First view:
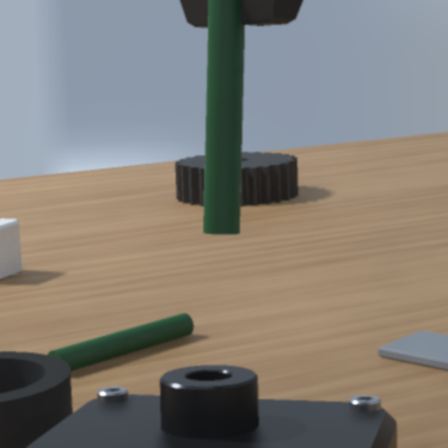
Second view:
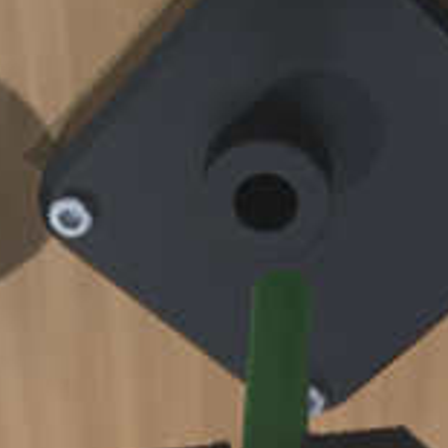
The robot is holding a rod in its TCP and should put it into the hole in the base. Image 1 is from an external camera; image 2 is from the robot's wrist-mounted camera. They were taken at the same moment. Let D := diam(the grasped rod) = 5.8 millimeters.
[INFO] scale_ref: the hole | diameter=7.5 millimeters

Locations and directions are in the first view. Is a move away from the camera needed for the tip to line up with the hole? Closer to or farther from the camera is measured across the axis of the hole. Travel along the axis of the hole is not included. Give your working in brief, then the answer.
The first view: tip at (221, 233), hole at (208, 375)
The second view: tip at (281, 294), hole at (266, 204)
Let g be the gap along the axis, d the offset away from the first view's camera, and s the offset to the right in the first view
s ≈ 2.4 mm
In the first view it looks 21.9 mm out along the axis: 0.97 g + 0.23 d = 21.9
In the second view it looks 2.3 mm across the axis (right is positive): -0.91 d + 0.41 s = 2.3
Solving: g = 22.9 mm, d = -1.4 mm
Answer: Yes
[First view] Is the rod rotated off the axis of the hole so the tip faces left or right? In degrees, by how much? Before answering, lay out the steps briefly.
Tip at (221, 233)
30 mm back along its center line: (226, 41)
If it were straight, that would be at (217, 41)
The difference has a component of 8.6 px right
At about 6.42 px/mm, that's 8.6 / 6.42 = 1.3 mm
Its tail end leans asin(1.3 / 30) = 2° that way, so its tip points left
Answer: Left, 2 degrees
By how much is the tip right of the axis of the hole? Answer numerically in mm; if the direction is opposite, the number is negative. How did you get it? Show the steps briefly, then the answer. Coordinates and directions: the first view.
Tip at (221, 233), hole at (208, 375)
Gap along the axis ≈ 22.8 mm
Pushed straight in, it lands at (224, 376)
Its miss has a component of 15.5 px right
Scale that way ≈ 6.31 px/mm
Offset = 15.5 / 6.31 = 2.5 mm
Answer: 2.5
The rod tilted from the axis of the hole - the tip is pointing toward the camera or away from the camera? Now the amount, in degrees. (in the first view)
Toward, 1 degree
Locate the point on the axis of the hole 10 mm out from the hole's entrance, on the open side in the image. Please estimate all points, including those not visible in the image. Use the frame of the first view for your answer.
(207, 312)
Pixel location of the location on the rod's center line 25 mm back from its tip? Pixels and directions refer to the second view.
(275, 430)
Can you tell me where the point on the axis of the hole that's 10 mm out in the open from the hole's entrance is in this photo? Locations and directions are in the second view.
(263, 245)
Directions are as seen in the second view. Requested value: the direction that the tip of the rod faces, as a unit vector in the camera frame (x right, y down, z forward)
[-0.03, -0.59, 0.81]
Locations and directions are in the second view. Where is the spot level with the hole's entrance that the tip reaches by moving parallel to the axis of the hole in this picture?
(286, 193)
